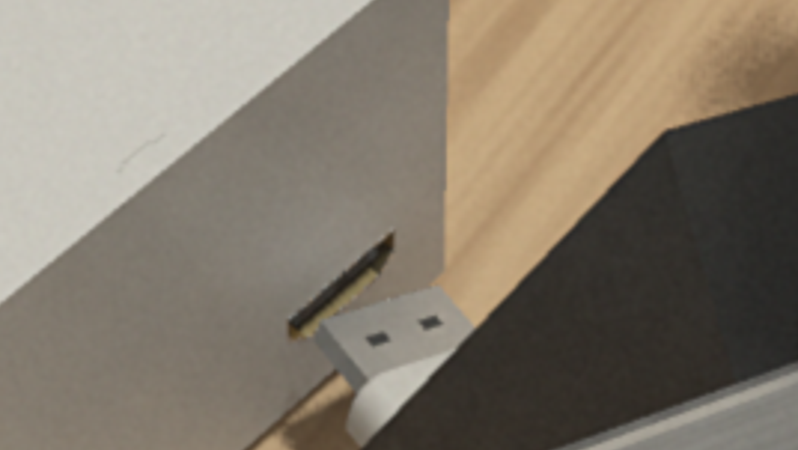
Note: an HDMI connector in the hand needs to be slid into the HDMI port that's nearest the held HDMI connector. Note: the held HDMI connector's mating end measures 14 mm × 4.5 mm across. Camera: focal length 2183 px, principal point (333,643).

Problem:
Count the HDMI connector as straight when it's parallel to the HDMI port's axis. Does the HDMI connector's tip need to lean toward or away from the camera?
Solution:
It needs to lean toward the camera.
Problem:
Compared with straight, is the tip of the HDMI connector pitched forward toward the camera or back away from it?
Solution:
The tip is pitched back away from the camera.
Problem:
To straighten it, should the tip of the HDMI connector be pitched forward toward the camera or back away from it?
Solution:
The tip should be pitched forward toward the camera.
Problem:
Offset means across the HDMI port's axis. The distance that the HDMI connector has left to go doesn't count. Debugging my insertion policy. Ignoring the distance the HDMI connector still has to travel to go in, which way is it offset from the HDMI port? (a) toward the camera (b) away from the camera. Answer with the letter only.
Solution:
b
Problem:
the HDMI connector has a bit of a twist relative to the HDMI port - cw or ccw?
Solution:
cw
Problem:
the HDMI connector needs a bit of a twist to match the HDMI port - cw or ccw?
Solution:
ccw
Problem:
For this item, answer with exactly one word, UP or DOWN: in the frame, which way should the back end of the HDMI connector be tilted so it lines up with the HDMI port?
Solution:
UP
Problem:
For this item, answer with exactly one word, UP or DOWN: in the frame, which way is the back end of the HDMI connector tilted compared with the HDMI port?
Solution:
DOWN
